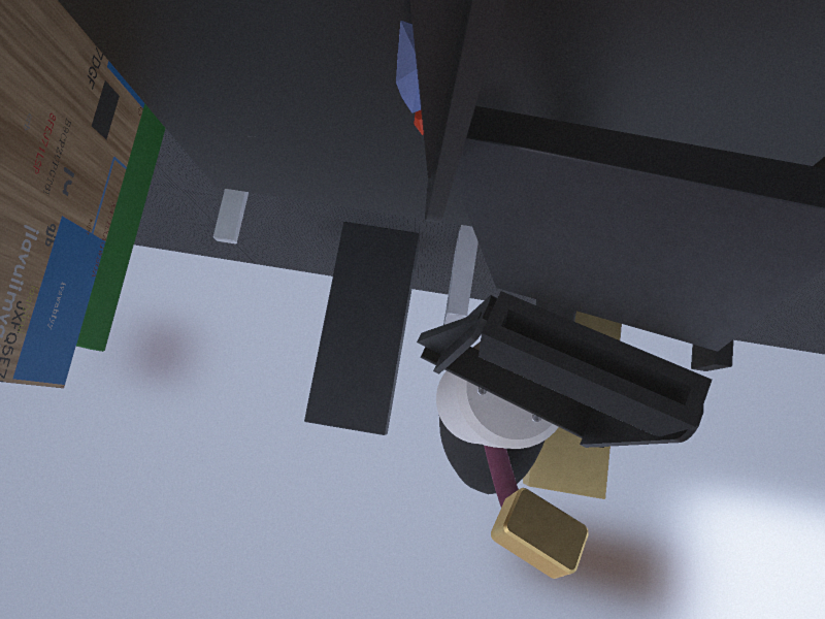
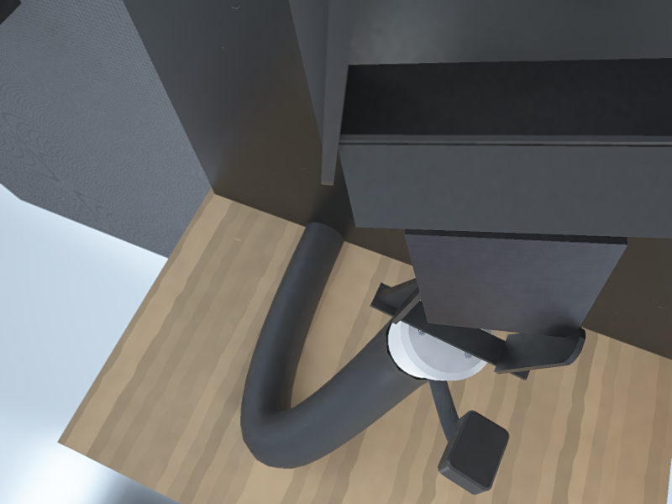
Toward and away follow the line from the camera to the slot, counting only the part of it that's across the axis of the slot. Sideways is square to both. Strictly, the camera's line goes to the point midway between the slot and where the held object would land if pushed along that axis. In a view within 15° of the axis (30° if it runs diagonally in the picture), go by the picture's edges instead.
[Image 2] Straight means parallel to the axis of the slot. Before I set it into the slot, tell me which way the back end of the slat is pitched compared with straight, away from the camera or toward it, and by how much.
Toward the camera by 2°
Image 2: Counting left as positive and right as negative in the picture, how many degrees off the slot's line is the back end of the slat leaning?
-10°
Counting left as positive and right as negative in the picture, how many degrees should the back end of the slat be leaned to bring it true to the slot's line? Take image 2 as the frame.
10°
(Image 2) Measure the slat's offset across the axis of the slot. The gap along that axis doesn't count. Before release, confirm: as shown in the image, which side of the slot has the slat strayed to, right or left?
Right
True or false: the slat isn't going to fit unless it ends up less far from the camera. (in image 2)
True
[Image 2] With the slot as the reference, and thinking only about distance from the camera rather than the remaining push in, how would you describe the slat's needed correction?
Closer to the camera
